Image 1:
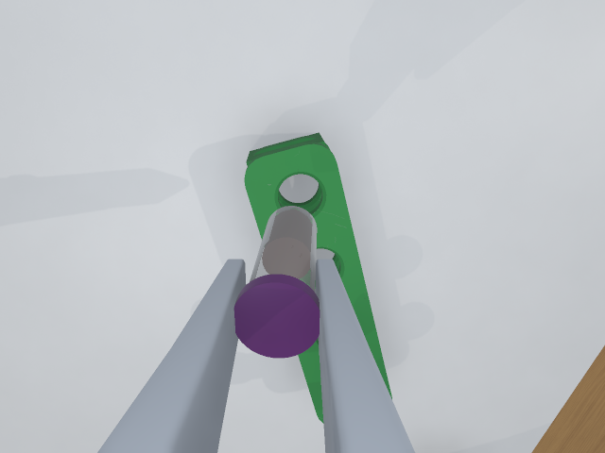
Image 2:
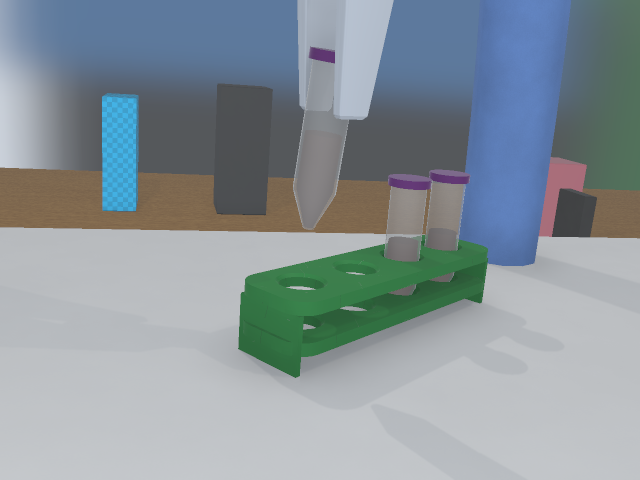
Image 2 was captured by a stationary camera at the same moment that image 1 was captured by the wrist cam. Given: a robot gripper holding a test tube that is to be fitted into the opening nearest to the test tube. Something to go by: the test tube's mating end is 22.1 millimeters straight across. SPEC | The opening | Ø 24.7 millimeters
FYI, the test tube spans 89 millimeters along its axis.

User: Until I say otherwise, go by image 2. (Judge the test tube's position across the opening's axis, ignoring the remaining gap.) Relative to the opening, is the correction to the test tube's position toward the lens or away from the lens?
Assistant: Away from the lens
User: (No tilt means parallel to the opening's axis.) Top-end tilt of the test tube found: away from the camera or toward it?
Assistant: The top end is tilted 3° toward the camera.
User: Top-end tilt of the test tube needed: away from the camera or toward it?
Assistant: The top end needs tilting 3° away from the camera.
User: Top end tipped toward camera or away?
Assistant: toward
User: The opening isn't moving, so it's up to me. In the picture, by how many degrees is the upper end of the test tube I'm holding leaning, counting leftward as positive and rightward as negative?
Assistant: -5°
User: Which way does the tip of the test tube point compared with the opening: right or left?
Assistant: Left
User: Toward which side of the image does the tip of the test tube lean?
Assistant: Left
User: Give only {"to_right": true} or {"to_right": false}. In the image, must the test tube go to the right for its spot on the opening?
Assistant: {"to_right": false}
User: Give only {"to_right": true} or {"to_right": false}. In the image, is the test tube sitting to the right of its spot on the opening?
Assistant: {"to_right": true}
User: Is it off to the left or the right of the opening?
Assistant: right
